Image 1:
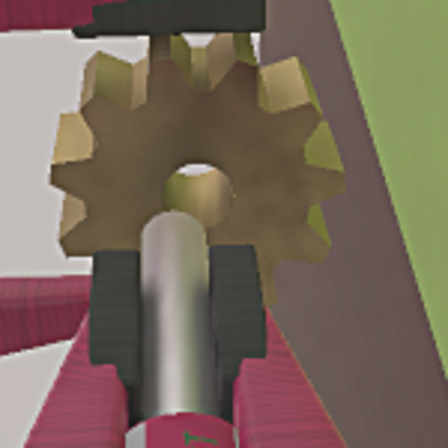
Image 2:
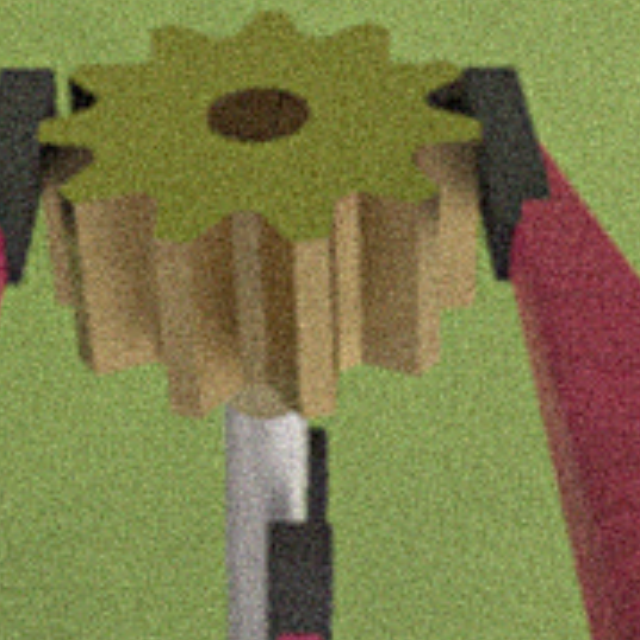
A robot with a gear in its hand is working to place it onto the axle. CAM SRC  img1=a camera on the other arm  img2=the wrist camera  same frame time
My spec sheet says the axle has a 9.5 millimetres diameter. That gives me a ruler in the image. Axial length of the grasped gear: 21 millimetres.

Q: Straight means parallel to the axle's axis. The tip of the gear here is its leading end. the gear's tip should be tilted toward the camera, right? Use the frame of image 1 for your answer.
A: no

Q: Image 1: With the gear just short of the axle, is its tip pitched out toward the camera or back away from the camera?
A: Out toward the camera

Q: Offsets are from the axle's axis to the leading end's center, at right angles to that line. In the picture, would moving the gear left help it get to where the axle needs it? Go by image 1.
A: Yes

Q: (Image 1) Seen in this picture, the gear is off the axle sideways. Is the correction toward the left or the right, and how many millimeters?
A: Toward the left, 4.0 mm
